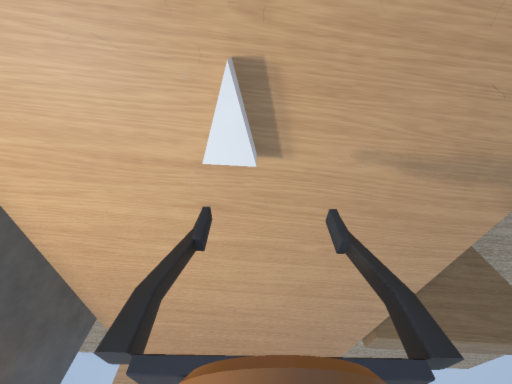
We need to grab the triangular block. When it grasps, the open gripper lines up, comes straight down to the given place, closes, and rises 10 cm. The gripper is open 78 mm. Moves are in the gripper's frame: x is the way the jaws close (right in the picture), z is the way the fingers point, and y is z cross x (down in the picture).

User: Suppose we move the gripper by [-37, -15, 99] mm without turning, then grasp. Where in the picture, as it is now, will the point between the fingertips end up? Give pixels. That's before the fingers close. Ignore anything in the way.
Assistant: [229, 133]

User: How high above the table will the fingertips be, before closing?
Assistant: 24 mm

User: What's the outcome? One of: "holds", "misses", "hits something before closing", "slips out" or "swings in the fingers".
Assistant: holds
